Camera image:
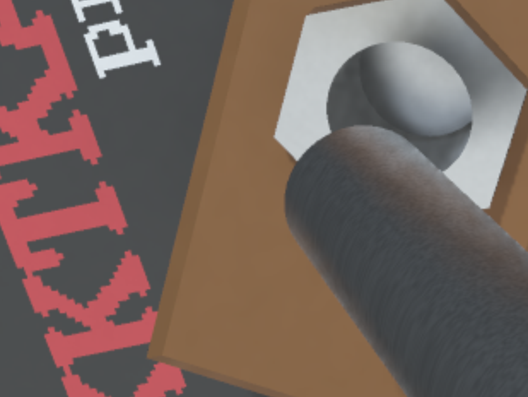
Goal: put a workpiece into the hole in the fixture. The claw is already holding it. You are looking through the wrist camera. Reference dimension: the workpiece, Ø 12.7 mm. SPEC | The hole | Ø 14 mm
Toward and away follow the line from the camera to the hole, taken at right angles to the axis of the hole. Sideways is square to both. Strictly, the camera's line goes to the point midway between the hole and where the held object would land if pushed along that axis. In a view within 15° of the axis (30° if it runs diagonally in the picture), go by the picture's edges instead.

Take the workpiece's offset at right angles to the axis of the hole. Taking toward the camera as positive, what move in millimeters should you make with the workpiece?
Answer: 1 mm

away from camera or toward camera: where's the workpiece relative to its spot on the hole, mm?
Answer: away from camera, 1 mm

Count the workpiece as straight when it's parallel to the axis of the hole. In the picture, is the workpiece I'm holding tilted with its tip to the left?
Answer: Yes

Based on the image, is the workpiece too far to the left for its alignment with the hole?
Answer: No

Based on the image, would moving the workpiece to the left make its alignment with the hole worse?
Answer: No

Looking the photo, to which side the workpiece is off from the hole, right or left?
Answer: Right
